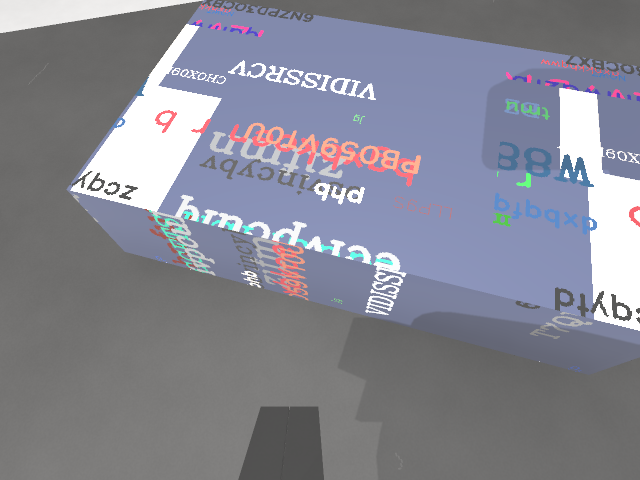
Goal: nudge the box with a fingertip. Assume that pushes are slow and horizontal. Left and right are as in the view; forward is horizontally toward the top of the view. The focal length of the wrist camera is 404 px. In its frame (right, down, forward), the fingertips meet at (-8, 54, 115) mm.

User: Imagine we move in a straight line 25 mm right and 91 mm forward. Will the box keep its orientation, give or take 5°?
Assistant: Yes

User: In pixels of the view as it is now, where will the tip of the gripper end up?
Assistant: (361, 174)

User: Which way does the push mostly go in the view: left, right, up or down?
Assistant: up

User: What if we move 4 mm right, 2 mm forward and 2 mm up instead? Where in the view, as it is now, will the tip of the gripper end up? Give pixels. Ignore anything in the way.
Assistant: (305, 419)

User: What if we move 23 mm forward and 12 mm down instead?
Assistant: (295, 355)

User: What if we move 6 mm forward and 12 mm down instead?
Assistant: (293, 412)
